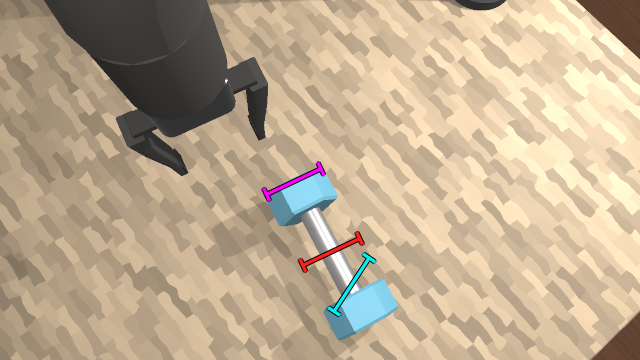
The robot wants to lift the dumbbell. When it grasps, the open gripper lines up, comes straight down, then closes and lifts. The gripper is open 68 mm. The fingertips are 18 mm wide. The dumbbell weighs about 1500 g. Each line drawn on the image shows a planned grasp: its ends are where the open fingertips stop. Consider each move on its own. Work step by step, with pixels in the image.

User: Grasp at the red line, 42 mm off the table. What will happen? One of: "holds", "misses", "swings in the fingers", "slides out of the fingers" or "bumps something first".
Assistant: Open fingertips: (302, 265) and (359, 238)
Way in: clear.
The fingers overlap it by 3 mm from their tips.
They meet a corner or a slope.
That's too steep for friction to hold.
Answer: slides out of the fingers

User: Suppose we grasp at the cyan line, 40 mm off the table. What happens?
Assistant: Open fingertips: (334, 311) and (369, 257)
Way in: a finger hits the dumbbell at (341, 316).
Answer: A finger hits the dumbbell on the way in.
